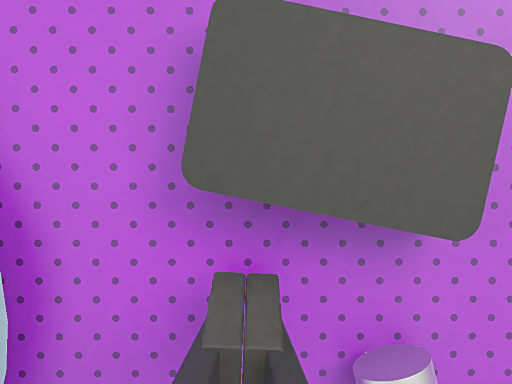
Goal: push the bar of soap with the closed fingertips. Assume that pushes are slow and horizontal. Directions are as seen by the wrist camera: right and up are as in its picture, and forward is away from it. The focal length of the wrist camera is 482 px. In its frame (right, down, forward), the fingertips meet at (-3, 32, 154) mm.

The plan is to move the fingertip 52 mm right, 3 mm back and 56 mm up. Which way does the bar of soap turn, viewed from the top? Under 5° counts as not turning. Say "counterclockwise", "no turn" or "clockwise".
counterclockwise

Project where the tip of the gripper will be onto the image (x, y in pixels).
(409, 114)
